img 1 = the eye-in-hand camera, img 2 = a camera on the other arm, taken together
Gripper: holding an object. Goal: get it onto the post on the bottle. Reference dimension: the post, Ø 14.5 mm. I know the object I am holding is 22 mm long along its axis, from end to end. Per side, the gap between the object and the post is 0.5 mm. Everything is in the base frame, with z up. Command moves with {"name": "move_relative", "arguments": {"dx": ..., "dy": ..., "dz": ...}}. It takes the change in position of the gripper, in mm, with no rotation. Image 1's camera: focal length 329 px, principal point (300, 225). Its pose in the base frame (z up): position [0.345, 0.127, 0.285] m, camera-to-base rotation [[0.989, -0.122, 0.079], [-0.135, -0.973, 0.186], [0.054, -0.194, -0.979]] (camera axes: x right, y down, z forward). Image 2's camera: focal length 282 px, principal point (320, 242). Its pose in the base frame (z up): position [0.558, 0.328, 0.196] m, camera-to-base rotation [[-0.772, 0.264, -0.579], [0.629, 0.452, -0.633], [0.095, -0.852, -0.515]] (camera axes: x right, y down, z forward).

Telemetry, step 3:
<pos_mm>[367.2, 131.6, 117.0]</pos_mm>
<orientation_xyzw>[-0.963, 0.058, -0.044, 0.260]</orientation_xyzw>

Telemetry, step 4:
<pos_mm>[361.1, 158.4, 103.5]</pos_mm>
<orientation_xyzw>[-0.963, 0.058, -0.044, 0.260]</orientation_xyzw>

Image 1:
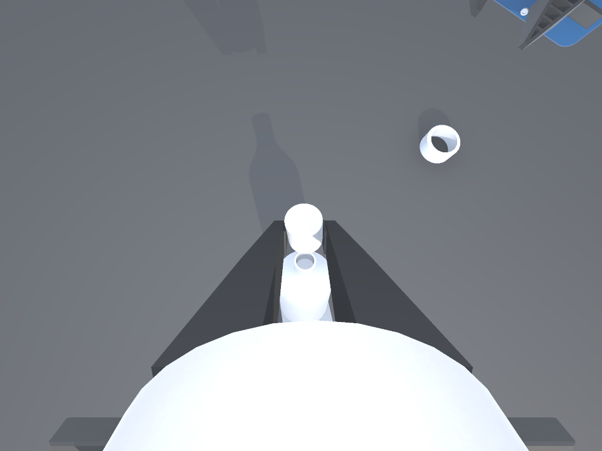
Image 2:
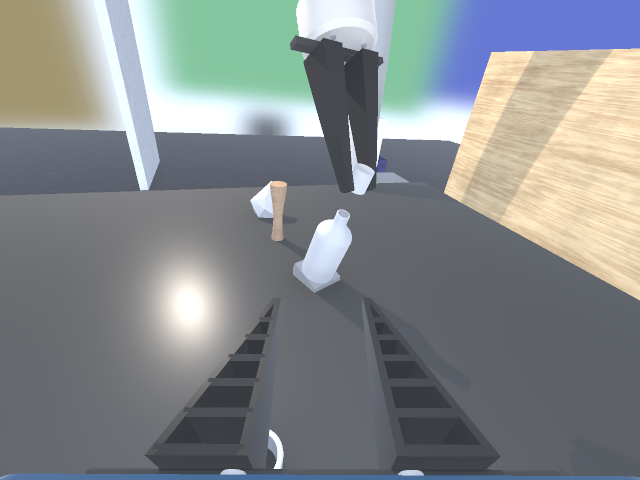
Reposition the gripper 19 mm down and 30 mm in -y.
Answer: {"name": "move_relative", "arguments": {"dx": 0.0, "dy": -30.0, "dz": -19.0}}

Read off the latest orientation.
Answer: [-0.963, 0.058, -0.044, 0.260]

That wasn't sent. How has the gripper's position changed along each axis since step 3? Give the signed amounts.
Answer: [-6.1, 26.8, -13.5]
